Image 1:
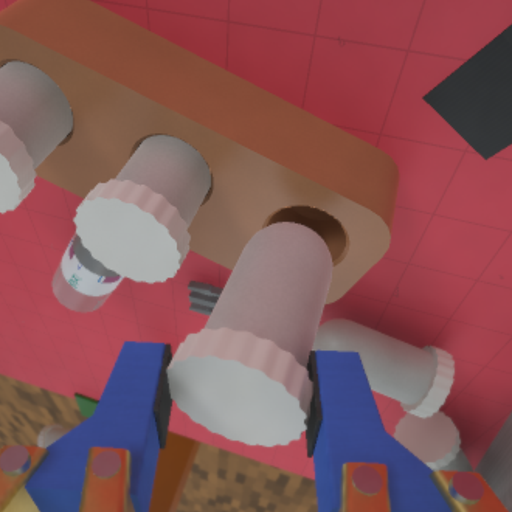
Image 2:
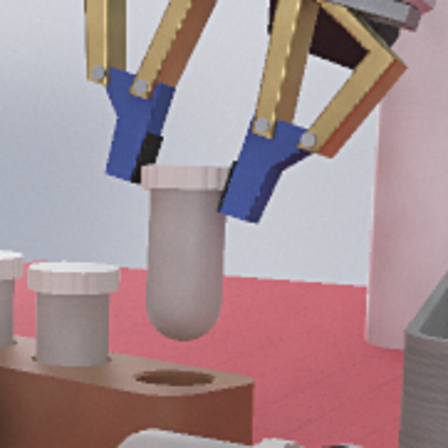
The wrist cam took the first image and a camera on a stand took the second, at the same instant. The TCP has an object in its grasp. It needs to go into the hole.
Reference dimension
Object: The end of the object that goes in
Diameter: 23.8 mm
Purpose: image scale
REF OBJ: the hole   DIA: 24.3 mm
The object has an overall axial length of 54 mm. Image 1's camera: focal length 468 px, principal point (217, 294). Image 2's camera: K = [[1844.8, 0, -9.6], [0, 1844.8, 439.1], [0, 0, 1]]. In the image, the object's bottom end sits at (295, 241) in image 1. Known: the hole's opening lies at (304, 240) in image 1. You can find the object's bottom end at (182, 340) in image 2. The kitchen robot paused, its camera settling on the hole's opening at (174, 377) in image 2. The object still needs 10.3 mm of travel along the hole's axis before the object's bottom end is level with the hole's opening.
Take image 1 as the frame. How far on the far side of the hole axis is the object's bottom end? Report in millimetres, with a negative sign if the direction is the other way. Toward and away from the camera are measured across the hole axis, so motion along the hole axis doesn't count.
-8.7
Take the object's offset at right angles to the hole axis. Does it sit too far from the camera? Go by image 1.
No.
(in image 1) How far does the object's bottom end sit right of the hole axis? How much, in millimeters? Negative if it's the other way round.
-2.2
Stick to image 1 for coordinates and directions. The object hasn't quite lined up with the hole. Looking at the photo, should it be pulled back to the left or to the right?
It should be pulled back to the right.
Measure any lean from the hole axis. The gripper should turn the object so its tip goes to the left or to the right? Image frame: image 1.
So the tip goes to the left.
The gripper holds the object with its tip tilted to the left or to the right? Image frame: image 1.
The tip is tilted to the right.
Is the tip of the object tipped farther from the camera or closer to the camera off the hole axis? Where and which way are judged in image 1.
Farther
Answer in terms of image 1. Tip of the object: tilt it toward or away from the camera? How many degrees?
Toward, 5°
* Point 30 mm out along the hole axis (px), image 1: (280, 317)
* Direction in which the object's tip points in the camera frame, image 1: [0.34, -0.68, 0.65]
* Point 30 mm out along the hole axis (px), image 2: (177, 281)
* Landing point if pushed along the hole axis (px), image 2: (181, 373)
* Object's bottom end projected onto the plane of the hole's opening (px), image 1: (303, 217)
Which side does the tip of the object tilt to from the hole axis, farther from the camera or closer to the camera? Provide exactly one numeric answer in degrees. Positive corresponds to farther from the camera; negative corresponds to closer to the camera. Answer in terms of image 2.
-5
